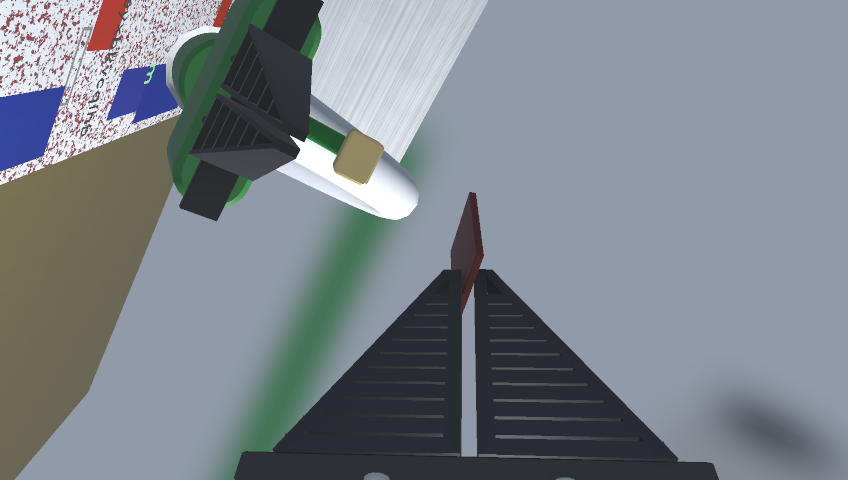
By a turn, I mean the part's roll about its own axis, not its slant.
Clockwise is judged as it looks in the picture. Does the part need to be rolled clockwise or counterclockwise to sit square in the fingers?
Counterclockwise
